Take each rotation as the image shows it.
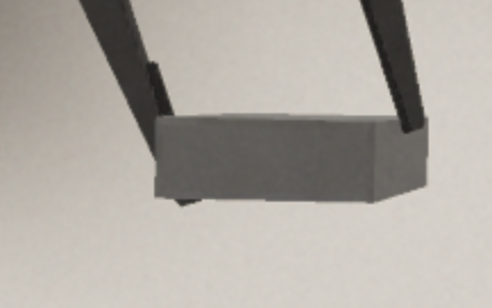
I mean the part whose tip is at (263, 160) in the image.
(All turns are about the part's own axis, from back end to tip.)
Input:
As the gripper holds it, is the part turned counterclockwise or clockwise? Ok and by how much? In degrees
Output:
clockwise, 19.3°
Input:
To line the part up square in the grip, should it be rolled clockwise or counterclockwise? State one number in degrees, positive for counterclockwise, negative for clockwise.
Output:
19.3
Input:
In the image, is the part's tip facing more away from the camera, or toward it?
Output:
toward
